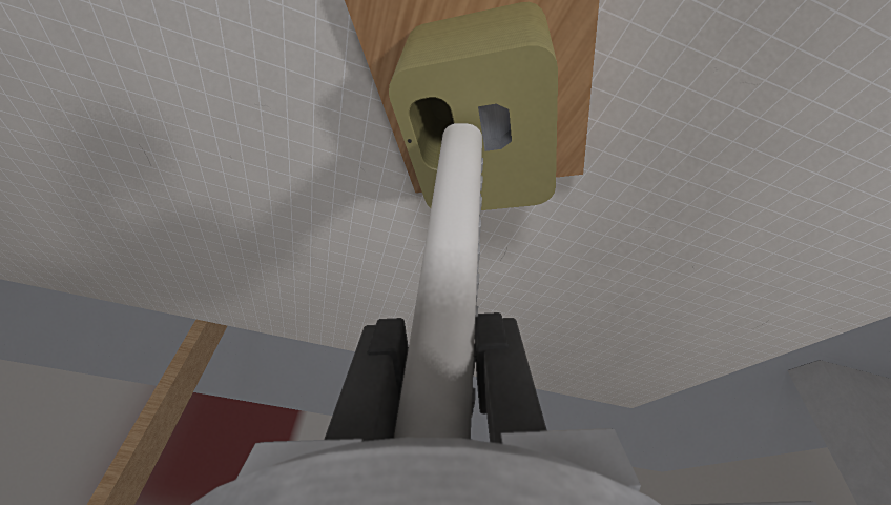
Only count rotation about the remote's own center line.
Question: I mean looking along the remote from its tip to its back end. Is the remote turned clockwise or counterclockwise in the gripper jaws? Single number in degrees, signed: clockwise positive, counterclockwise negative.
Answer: -4
